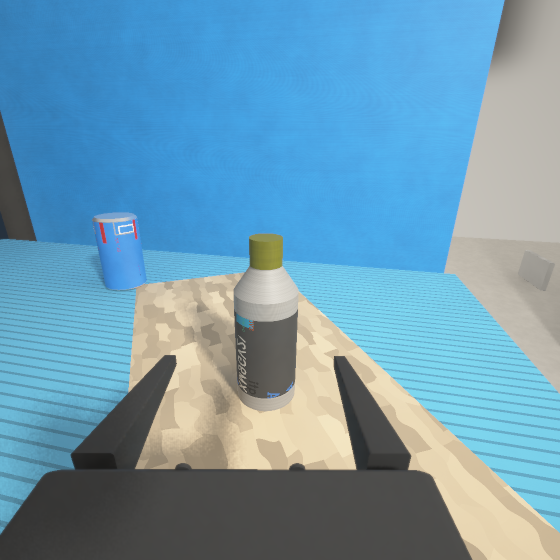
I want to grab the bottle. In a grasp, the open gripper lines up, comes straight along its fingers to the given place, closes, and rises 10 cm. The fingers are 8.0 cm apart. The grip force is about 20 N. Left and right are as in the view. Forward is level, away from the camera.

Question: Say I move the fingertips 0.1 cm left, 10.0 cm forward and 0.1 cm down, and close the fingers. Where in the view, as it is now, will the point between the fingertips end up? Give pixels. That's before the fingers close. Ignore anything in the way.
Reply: [263, 285]

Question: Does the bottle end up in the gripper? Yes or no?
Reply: No
